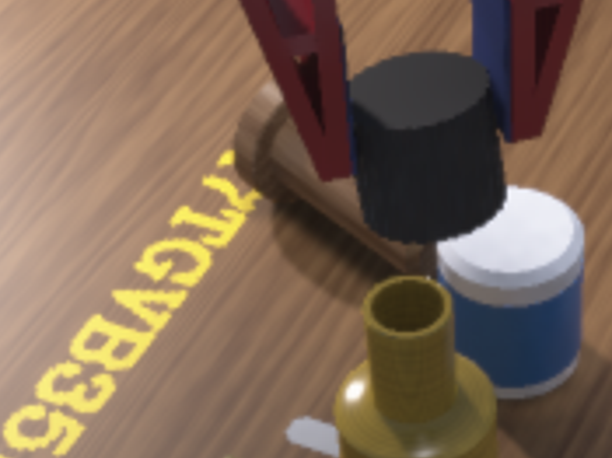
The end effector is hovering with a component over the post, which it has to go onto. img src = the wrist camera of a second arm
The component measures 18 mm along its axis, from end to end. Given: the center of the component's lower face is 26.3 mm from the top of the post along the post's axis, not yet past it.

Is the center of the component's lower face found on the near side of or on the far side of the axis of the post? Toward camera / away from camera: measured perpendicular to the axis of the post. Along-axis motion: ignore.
Near side
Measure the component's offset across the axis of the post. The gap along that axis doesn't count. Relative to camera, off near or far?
Near
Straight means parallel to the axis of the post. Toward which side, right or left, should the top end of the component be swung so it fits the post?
right
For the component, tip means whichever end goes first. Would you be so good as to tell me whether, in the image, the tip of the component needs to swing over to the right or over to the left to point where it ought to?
It needs to swing 6.0° over to the left.
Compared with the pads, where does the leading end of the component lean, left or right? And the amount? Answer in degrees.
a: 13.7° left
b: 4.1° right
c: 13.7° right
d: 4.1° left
b
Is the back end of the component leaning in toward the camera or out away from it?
away
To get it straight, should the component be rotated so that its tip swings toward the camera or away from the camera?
Away from the camera
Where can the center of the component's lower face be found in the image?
(434, 202)
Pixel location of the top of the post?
(407, 305)
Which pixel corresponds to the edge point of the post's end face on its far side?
(406, 274)
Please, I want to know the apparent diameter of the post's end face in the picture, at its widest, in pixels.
91 px
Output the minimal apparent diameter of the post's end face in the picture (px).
63 px
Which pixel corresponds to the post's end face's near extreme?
(409, 338)
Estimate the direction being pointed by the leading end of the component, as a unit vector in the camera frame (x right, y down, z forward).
[0.16, 0.77, 0.62]
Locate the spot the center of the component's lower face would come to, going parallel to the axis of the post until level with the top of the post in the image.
(441, 335)
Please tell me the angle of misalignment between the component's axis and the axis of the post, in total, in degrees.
10.3°
